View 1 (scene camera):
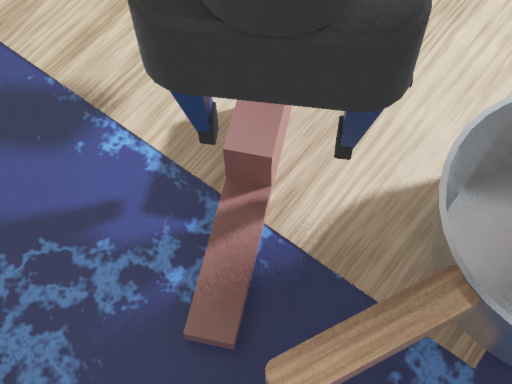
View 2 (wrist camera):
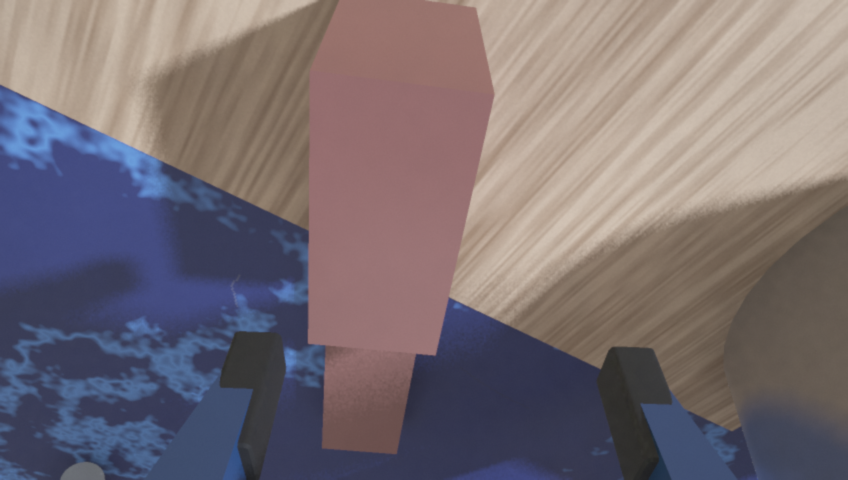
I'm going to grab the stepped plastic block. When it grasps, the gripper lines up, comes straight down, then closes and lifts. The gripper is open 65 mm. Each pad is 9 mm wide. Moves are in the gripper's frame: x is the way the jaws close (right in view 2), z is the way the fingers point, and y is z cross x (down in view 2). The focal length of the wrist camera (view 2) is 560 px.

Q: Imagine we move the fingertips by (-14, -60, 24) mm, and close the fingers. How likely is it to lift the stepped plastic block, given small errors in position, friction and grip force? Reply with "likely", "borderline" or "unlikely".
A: borderline

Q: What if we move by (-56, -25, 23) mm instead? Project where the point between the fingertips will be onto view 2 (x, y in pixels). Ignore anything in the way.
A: (179, 179)

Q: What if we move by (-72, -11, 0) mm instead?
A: (69, 304)
